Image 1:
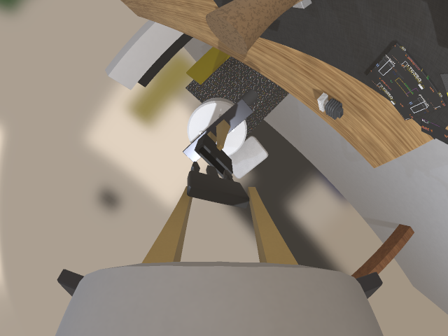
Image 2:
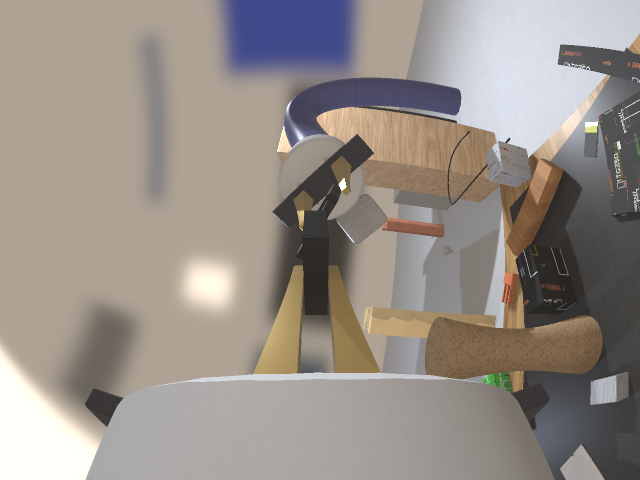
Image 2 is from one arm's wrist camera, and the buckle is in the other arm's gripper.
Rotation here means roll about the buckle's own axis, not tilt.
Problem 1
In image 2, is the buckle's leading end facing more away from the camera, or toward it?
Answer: toward

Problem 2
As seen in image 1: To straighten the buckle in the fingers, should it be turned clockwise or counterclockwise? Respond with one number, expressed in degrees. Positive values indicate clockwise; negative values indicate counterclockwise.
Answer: -18

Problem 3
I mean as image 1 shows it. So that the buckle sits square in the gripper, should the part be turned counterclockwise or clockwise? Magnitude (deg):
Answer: 18° counterclockwise

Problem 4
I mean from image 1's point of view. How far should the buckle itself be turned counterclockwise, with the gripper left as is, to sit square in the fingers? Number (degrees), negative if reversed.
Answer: 18
